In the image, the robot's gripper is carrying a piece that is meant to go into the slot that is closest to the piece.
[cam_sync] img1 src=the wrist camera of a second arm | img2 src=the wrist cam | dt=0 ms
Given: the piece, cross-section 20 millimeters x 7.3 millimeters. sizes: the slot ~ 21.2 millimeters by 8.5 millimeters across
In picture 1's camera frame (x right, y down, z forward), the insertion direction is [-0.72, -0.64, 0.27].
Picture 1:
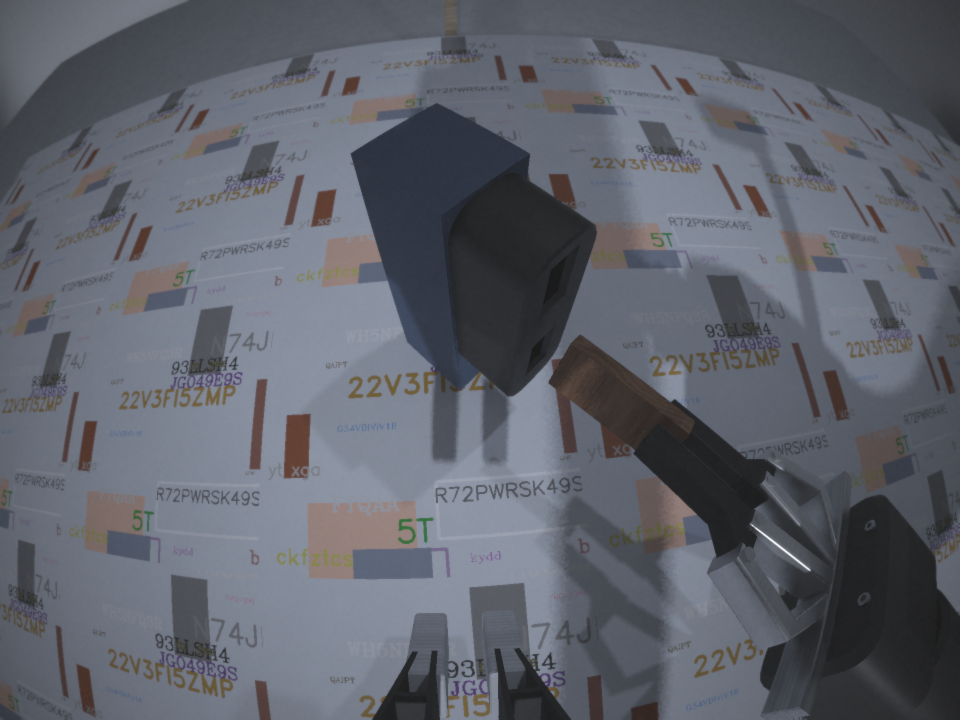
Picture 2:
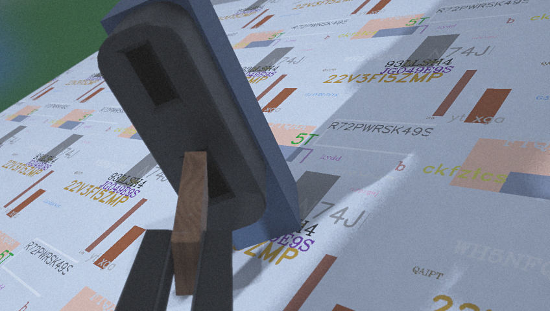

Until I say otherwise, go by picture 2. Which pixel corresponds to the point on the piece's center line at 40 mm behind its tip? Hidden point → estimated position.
[189, 249]

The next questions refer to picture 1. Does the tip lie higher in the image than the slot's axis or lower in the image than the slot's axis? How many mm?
Higher, 3.5 mm

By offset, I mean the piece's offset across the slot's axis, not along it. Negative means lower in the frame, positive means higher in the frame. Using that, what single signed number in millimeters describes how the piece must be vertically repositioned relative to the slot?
-3.5 mm

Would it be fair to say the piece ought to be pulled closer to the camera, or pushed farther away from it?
pushed

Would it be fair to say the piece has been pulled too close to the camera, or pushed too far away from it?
pulled

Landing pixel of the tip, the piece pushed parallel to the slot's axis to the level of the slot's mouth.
[542, 341]

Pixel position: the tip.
[563, 358]

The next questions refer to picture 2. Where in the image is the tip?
[196, 175]

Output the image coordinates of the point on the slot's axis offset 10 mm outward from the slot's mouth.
[205, 193]

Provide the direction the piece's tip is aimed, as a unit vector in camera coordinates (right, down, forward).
[-0.08, -0.50, 0.86]

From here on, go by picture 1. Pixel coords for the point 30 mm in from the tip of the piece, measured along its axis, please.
[633, 412]

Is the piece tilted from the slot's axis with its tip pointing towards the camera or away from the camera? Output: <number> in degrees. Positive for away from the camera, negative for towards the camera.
-1

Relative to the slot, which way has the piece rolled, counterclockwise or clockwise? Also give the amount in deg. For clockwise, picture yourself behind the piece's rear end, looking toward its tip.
Clockwise, 24°

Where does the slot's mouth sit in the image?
[539, 352]

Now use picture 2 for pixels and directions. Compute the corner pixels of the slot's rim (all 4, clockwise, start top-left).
[185, 159], [205, 152], [229, 195], [210, 201]

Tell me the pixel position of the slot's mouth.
[208, 177]

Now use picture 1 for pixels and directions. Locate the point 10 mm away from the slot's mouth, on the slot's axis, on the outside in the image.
[560, 369]

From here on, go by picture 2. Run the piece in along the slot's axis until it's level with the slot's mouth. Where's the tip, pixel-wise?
[199, 161]

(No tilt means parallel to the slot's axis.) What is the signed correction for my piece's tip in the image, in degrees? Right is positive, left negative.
3°

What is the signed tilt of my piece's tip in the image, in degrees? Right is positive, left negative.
-3°
